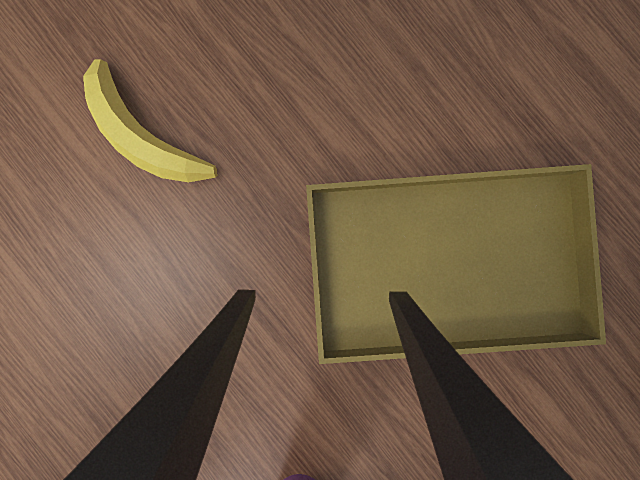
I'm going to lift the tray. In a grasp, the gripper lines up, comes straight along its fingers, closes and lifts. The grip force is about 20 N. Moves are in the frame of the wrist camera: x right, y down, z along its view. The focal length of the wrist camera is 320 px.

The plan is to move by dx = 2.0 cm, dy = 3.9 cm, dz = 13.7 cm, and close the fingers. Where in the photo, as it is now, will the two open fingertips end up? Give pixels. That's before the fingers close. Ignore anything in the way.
(311, 312) and (377, 313)

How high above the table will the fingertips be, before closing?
-1.0 cm

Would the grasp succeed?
No
